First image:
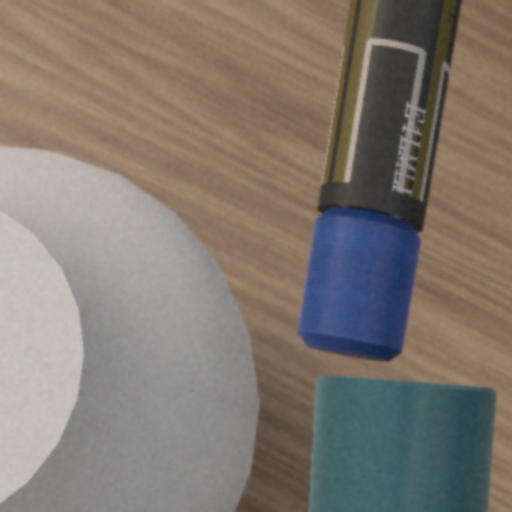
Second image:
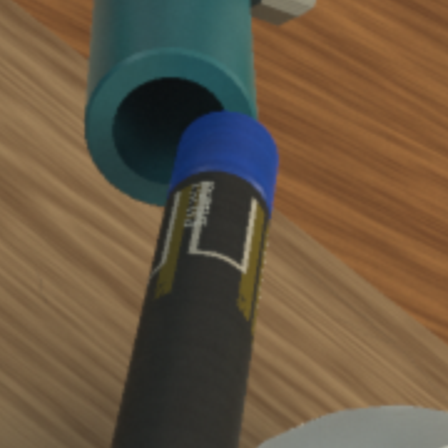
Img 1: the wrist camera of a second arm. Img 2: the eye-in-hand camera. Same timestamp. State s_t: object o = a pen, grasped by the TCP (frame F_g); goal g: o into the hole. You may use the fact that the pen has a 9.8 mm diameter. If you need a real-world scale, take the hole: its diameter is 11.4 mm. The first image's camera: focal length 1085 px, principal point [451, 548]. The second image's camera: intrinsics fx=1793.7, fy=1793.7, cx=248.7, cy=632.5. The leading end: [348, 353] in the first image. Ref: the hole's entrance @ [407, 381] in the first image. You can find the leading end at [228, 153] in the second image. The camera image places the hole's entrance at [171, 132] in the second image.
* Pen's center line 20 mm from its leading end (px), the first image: [384, 132]
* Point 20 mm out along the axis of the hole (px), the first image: [421, 159]
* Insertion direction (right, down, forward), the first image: [-0.07, 0.99, 0.14]
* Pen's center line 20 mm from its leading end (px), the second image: [208, 263]
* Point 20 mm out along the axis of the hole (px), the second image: [170, 241]
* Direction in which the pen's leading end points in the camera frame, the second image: [0.08, -0.68, 0.73]
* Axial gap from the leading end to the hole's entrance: 2.1 mm
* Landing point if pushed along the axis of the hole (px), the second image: [228, 142]
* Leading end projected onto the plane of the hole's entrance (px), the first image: [346, 377]
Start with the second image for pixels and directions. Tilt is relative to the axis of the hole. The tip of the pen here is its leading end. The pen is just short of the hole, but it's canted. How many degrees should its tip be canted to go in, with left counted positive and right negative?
+6°
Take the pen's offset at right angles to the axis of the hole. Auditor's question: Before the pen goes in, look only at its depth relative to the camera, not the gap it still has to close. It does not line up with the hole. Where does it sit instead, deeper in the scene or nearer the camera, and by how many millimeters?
Deeper in the scene, 1.2 mm
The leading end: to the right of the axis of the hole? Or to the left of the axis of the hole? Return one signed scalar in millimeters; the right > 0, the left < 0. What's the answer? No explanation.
+5.5
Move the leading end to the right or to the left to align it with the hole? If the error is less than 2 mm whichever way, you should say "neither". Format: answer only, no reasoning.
Left
